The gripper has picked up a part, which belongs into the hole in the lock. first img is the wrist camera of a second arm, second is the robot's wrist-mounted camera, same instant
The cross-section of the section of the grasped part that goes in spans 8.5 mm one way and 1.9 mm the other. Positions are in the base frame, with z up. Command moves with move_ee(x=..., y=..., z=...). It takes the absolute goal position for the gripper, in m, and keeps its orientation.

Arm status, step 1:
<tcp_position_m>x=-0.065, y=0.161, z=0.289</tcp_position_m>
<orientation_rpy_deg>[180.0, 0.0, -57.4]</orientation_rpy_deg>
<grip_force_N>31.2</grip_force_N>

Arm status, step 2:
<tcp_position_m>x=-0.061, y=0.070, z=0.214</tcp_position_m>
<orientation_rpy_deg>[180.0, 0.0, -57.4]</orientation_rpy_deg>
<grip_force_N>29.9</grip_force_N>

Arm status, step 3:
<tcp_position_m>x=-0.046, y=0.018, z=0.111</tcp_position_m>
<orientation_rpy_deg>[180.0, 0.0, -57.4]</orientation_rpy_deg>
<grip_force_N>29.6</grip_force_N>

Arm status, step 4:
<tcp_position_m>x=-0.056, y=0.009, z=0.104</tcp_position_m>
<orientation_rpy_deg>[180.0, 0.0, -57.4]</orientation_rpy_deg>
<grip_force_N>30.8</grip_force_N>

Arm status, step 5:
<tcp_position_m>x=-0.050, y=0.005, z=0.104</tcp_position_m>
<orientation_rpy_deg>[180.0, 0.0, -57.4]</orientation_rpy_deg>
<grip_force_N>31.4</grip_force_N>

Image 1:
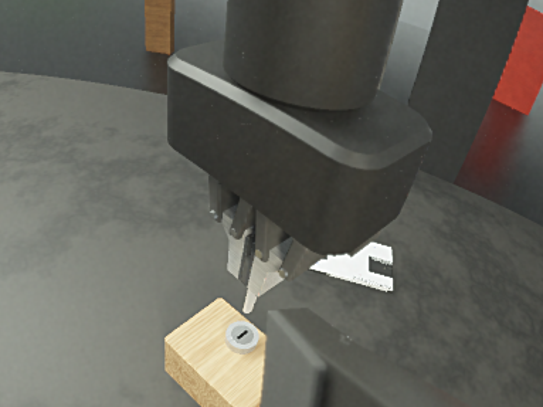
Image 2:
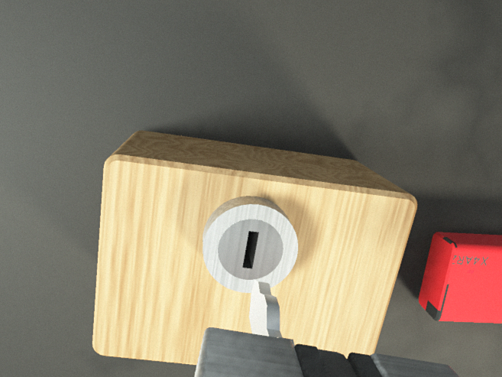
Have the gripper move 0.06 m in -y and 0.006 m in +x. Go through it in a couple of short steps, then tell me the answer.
Now at x=-0.050, y=0.005, z=0.104
Move by x=0.006, y=-0.060, z=0.000
x: -0.050 + 0.006 = -0.044
y: 0.005 - 0.060 = -0.055
z: 0.104 + 0.000 = 0.104
So: move_ee(x=-0.044, y=-0.055, z=0.104)
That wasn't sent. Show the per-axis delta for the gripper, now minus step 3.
x=-0.004, y=-0.013, z=-0.007
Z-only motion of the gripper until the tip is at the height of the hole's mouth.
move_ee(x=-0.050, y=0.005, z=0.082)
